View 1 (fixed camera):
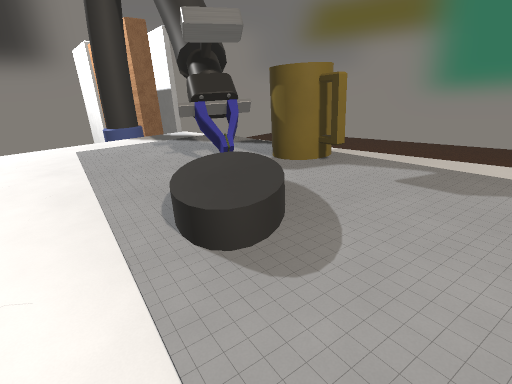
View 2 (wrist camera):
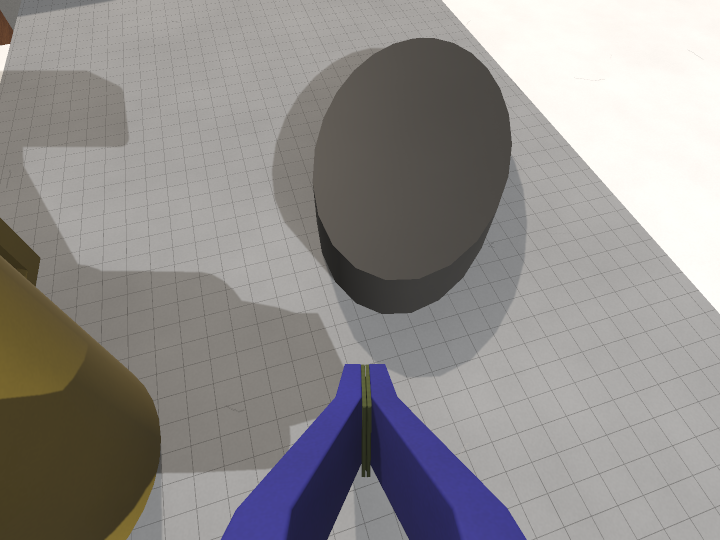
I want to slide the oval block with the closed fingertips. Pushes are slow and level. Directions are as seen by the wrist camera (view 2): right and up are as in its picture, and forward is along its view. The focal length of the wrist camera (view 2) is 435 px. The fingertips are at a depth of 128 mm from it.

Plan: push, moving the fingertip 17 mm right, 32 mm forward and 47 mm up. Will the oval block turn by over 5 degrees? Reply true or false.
false

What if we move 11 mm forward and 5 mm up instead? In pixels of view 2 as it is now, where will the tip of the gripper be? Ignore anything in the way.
(364, 371)

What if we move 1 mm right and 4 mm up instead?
(369, 383)

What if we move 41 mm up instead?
(364, 256)

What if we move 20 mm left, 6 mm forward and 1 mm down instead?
(299, 394)

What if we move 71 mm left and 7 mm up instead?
(123, 373)
